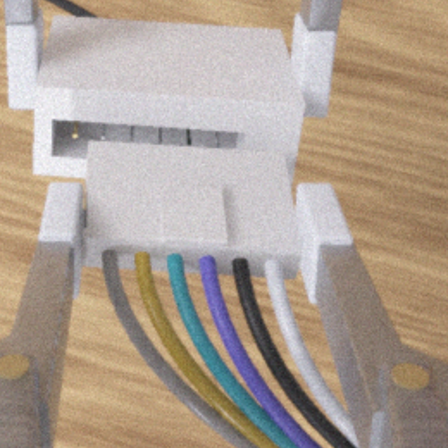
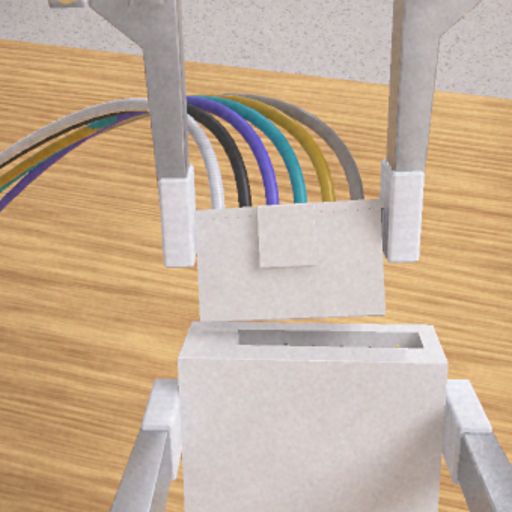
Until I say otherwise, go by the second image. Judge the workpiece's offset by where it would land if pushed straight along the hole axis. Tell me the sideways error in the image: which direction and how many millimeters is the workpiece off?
Left, 7.6 mm

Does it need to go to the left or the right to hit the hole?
right

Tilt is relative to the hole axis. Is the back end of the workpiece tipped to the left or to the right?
left

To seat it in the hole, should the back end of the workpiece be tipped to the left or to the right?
right

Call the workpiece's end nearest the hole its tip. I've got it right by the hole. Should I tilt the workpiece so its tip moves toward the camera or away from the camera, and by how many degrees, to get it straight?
Tip away from the camera, 18°

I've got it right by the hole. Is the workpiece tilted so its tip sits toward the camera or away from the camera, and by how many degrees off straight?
Tip toward the camera, 18°
